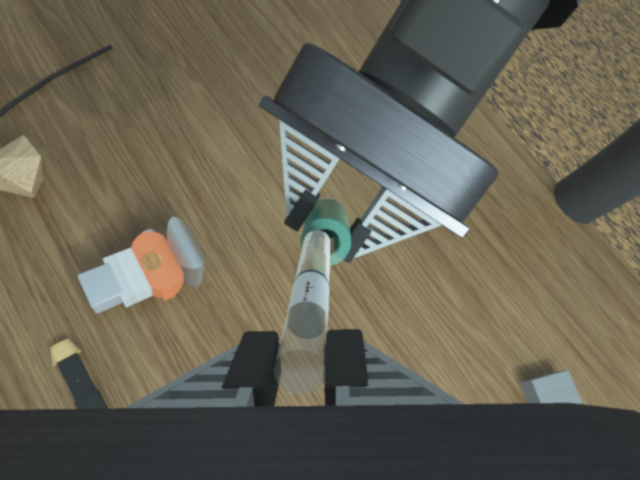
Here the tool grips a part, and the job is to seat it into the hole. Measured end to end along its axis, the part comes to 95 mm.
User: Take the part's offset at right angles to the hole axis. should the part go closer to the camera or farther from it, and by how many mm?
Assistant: farther from the camera, 2.0 mm
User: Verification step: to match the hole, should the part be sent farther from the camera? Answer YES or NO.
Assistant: YES
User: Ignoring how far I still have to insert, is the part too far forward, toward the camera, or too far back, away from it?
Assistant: It's too far forward.
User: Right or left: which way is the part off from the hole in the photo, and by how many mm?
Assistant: Left, 3.9 mm
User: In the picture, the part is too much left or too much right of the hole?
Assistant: Too much left
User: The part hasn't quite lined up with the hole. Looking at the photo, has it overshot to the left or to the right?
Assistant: It has overshot to the left.
